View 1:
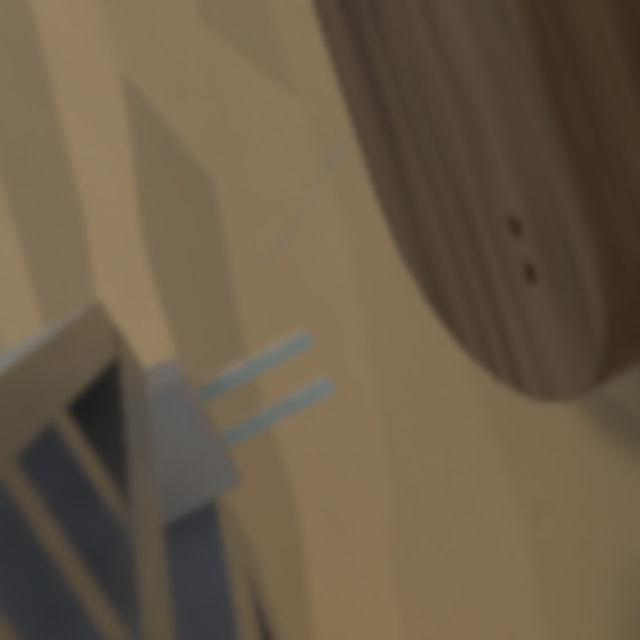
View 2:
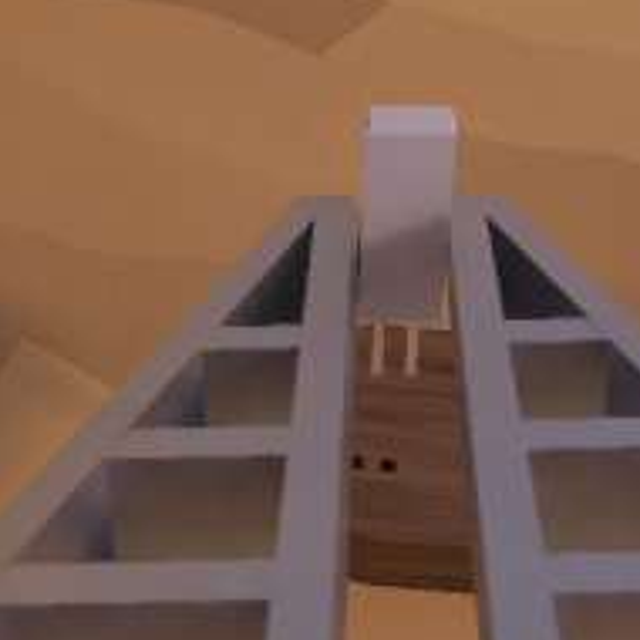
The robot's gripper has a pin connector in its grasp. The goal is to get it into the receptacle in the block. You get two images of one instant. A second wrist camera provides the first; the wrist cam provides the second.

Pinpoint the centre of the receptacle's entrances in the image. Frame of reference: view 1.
(522, 252)
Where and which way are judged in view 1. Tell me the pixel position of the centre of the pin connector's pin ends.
(319, 359)
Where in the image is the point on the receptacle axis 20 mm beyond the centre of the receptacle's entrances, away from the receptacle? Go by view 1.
(172, 422)
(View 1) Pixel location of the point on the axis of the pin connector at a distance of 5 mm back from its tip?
(227, 408)
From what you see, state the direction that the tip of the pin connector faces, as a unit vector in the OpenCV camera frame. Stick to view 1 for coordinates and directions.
[0.89, -0.46, 0.04]
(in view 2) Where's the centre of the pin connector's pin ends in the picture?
(393, 371)
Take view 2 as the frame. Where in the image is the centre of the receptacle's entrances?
(372, 462)
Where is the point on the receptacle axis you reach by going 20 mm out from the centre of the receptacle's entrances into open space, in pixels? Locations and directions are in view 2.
(421, 310)
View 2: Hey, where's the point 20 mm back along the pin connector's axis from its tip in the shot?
(408, 145)
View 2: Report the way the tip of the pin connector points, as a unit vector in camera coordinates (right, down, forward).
[-0.04, 0.89, 0.46]
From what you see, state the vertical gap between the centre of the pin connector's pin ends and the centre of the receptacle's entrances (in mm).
11.9 mm
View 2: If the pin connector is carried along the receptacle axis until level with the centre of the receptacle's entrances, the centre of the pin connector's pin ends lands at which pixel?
(366, 458)
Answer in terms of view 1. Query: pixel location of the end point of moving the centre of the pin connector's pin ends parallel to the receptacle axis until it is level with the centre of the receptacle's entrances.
(520, 261)
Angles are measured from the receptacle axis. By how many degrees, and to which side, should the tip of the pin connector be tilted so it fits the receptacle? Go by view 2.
11° to the left
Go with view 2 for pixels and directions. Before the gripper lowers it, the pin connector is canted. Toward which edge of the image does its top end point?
Left
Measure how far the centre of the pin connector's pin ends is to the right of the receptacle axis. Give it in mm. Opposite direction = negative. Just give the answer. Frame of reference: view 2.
-0.6
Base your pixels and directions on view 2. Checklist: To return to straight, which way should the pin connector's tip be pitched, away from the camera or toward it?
The tip should be pitched 12° away from the camera.
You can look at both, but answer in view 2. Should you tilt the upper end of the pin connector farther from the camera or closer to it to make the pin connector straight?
closer
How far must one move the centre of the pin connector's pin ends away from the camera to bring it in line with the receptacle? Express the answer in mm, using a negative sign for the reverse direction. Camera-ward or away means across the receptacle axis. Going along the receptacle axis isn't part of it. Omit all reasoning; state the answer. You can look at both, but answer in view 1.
-0.5
